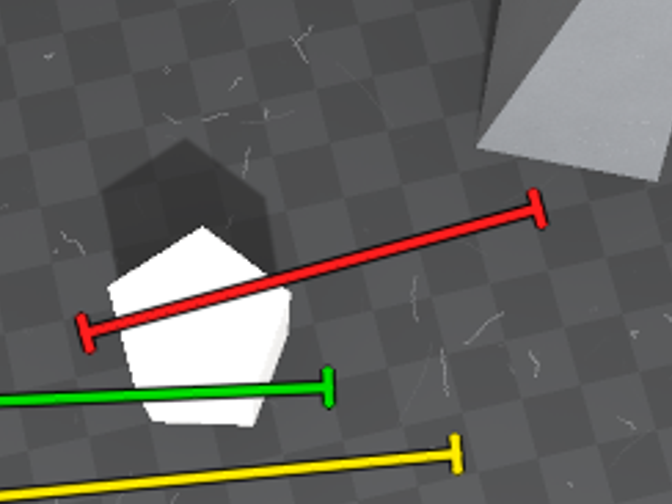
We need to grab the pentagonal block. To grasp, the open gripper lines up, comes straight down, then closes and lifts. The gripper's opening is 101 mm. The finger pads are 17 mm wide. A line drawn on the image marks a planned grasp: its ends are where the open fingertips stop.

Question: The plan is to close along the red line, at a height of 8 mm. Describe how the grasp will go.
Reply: It's held firmly, and lifts cleanly.
